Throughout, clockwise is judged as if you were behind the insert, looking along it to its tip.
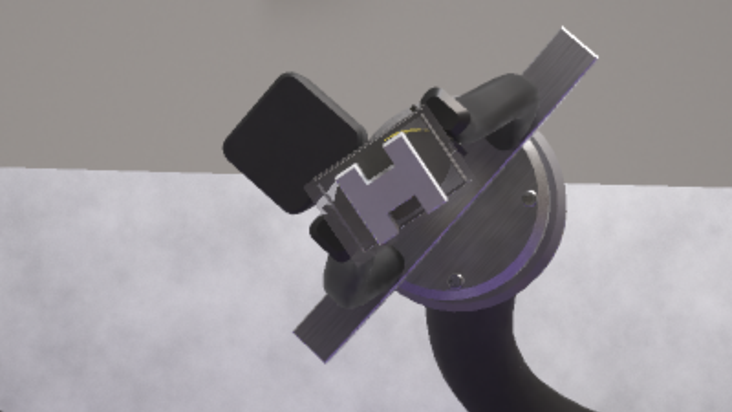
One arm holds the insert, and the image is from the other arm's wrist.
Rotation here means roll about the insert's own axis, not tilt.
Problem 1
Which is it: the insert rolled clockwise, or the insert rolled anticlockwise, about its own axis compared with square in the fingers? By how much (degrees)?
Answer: Anticlockwise, 15 degrees
